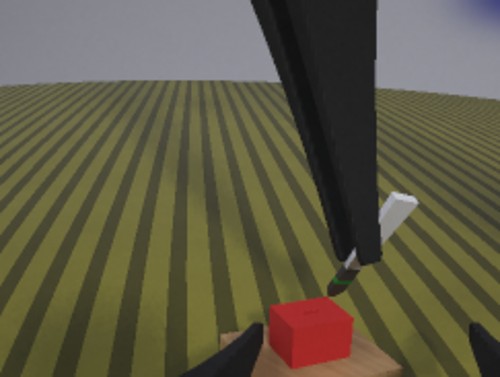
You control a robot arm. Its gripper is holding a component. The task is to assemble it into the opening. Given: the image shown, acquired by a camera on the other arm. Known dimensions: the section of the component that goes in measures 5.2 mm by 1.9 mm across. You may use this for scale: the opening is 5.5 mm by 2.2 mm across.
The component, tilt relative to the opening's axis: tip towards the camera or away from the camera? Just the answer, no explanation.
Away
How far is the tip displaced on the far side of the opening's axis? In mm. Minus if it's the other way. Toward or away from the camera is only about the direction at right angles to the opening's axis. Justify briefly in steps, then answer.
Tip at (330, 295), opening at (311, 311)
Gap along the axis ≈ 3.0 mm
Pushed straight in, it lands at (329, 304)
Its miss has a component of 8.3 px away from the camera
Scale that way ≈ 1.45 px/mm
Offset = 8.3 / 1.45 = 5.7 mm
So: 5.7
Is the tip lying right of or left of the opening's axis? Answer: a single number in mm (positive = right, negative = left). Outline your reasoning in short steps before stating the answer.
Tip at (330, 295), opening at (311, 311)
Gap along the axis ≈ 3.0 mm
Pushed straight in, it lands at (329, 304)
Its miss has a component of 18.0 px right
Scale that way ≈ 3.43 px/mm
Offset = 18.0 / 3.43 = 5.2 mm
So: 5.2
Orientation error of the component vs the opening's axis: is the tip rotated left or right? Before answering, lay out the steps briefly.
Tip at (330, 295)
30 mm back along its center line: (385, 223)
If it were straight, that would be at (338, 196)
The difference has a component of 47.4 px right
At about 3.67 px/mm, that's 47.4 / 3.67 = 12.9 mm
Its rear end leans asin(12.9 / 30) = 25° that way, so its tip points left
So: Left
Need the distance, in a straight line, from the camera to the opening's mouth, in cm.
18.8 cm
